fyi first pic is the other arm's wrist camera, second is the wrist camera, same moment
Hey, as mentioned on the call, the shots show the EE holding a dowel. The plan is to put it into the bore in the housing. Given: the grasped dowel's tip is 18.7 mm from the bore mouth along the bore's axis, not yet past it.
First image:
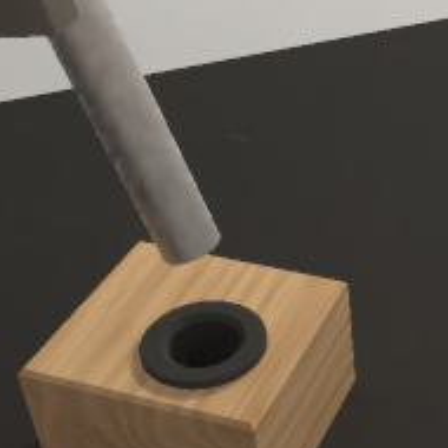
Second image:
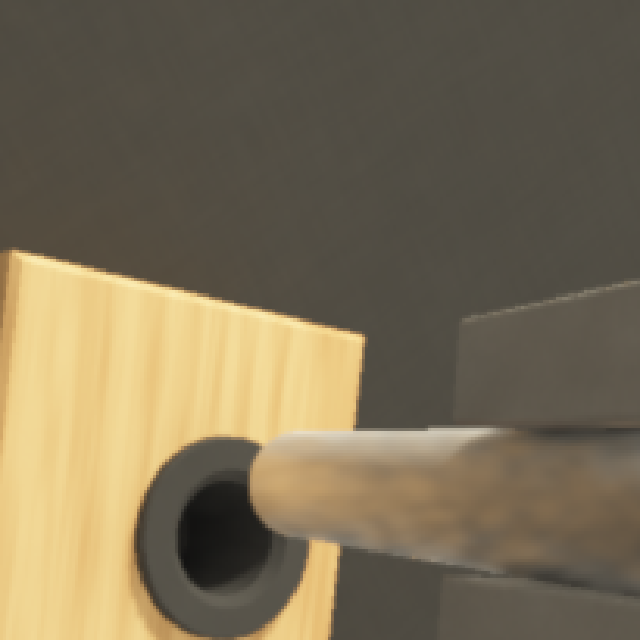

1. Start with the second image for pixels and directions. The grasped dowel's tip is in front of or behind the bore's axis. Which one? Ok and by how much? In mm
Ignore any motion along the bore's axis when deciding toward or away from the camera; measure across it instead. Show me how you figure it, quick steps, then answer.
The second image: tip at (299, 484), bore at (231, 539)
The first image: tip at (191, 246), bore at (203, 339)
Let g be the gap along the axis, d the offset away from the second image's camera, and s the offset downward in the second image
s ≈ -7.7 mm
In the second image it looks 7.5 mm out along the axis: 0.57 g + 0.82 d + 0.03 s = 7.5
In the first image it looks 19.7 mm out along the axis: 0.77 g - 0.34 d - 0.54 s = 19.7
Solving: g = 18.6 mm, d = -3.5 mm
So: in front, 3.5 mm

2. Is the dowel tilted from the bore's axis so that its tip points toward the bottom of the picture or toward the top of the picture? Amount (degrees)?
up, 1°

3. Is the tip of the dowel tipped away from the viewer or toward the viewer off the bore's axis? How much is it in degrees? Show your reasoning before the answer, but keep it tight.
Tip at (299, 484)
50 mm back along its center line: (491, 500)
If it were straight, that would be at (609, 502)
The difference has a component of 102.5 px toward the viewer
At about 7.36 px/mm, that's 102.5 / 7.36 = 13.9 mm
Its tail end leans asin(13.9 / 50) = 16° that way, so its tip points away from the viewer
So: away, 16°
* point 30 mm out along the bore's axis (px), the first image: (182, 226)
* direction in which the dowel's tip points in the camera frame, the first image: [0.28, 0.79, 0.55]
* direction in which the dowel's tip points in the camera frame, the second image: [-0.39, -0.10, 0.92]
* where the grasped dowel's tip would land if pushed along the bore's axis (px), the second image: (214, 479)
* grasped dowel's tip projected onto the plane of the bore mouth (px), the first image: (203, 314)

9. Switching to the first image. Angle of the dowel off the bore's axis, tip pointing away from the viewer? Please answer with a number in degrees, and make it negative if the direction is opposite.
-8
